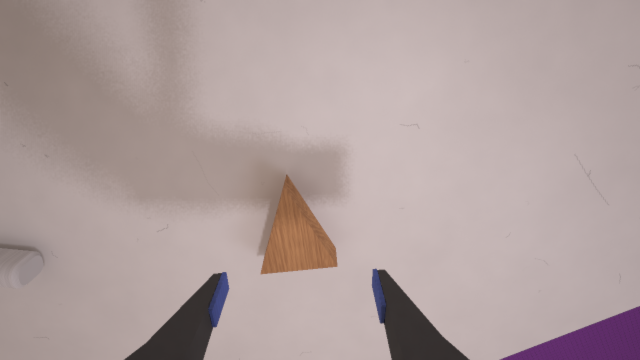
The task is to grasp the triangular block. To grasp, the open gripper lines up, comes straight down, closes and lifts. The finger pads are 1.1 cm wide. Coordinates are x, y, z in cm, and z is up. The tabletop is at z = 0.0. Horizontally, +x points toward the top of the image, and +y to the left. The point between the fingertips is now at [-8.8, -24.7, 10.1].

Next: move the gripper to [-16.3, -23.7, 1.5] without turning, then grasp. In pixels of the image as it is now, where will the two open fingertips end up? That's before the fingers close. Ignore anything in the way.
[251, 278] and [336, 276]

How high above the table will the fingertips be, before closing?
1.5 cm

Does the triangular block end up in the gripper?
No.

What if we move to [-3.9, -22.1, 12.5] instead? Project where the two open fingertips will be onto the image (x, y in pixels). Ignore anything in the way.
[121, 221] and [318, 217]

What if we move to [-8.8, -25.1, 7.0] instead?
[247, 242] and [369, 240]
